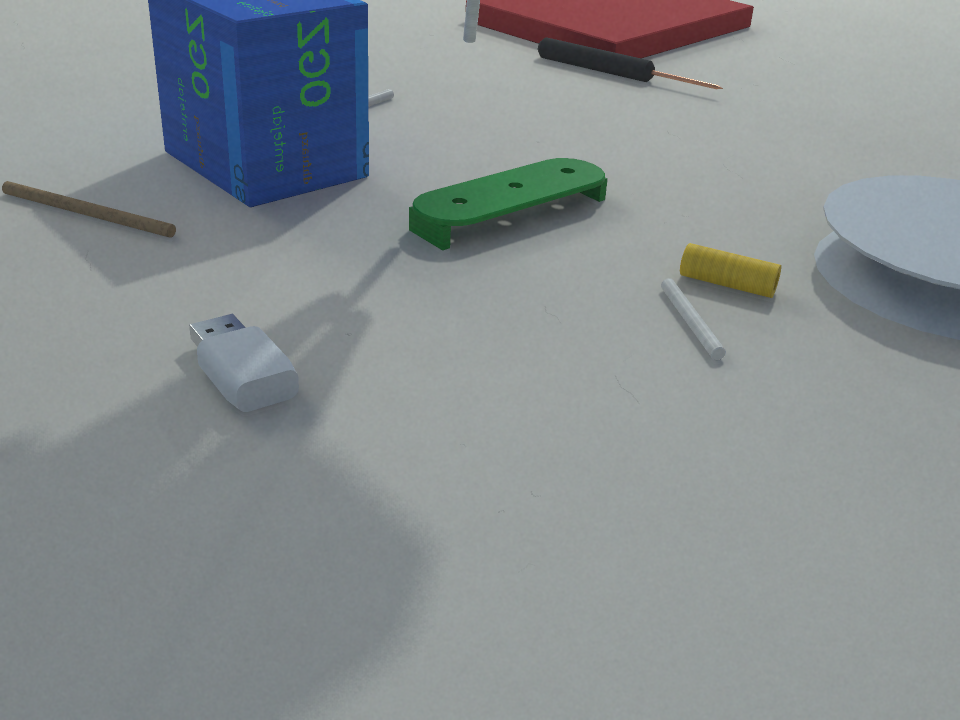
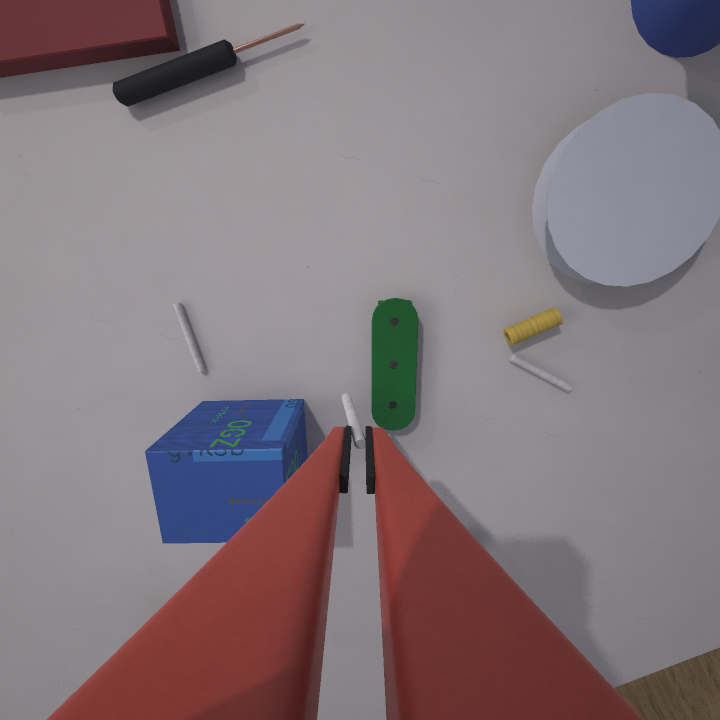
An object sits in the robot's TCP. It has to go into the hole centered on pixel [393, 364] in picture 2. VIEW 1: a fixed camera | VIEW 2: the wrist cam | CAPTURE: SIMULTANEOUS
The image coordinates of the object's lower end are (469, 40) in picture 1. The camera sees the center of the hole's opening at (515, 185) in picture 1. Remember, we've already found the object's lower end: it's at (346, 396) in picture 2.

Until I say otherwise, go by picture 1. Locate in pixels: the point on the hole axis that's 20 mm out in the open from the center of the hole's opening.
(519, 127)

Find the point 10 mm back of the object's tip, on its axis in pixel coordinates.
(472, 11)

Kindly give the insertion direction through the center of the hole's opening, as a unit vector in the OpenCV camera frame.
[-0.05, 0.85, 0.52]

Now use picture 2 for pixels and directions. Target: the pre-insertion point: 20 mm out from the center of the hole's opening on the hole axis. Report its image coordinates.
(396, 375)

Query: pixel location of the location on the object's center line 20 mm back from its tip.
(352, 417)

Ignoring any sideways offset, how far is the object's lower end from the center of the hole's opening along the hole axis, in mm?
42 mm

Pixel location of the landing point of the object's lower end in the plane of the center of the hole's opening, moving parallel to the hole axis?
(349, 369)

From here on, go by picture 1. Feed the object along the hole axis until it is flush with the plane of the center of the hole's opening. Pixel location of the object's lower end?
(464, 163)

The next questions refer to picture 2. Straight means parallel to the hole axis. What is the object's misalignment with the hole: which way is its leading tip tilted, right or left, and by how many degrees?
Left, 9 degrees

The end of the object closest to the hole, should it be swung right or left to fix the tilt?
It should be swung right.

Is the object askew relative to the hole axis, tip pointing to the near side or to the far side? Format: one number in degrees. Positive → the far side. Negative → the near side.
-4

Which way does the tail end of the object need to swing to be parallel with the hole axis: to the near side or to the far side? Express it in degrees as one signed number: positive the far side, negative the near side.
-4

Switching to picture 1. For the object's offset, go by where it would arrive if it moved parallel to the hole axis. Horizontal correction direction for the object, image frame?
right

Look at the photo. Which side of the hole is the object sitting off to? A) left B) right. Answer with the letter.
A
